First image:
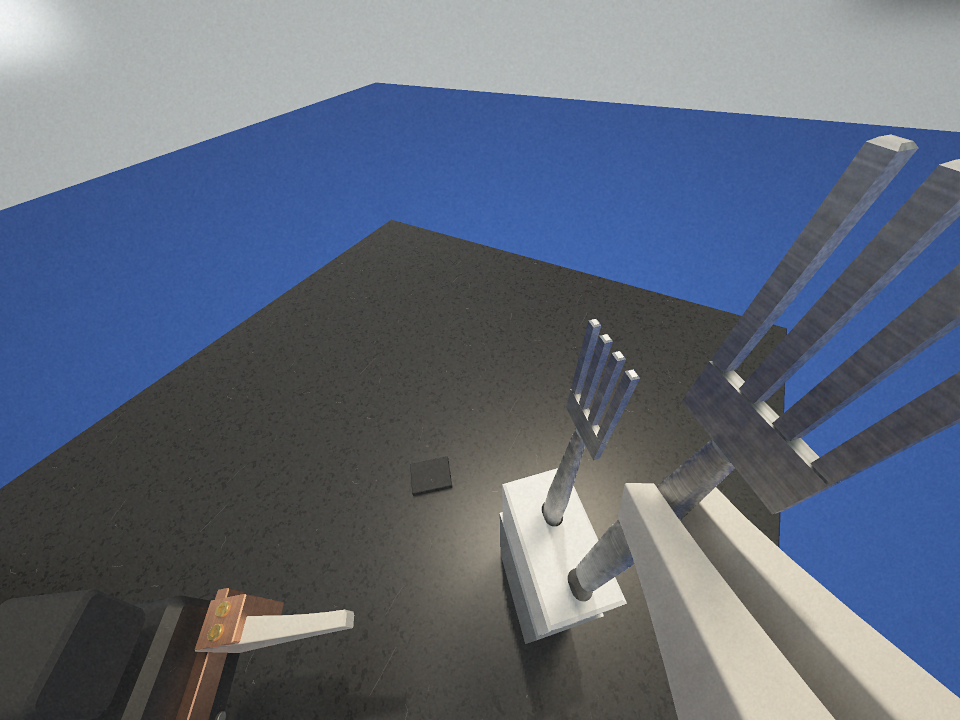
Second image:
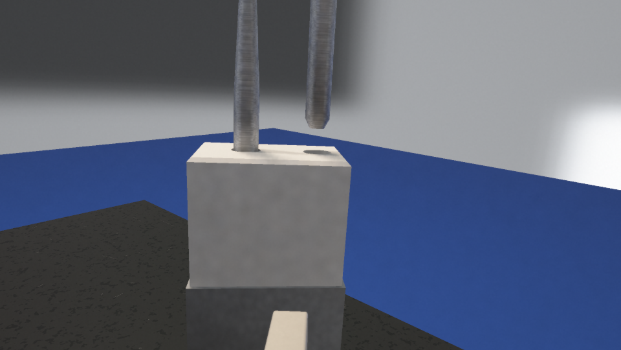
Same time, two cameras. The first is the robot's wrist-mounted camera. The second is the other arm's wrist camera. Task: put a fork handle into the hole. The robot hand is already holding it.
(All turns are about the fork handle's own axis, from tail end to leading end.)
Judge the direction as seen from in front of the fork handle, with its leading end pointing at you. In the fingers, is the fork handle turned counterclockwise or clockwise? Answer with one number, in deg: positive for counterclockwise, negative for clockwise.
-17

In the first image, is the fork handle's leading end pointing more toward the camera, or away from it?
Away

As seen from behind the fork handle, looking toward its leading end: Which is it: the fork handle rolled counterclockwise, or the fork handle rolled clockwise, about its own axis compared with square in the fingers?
Counterclockwise
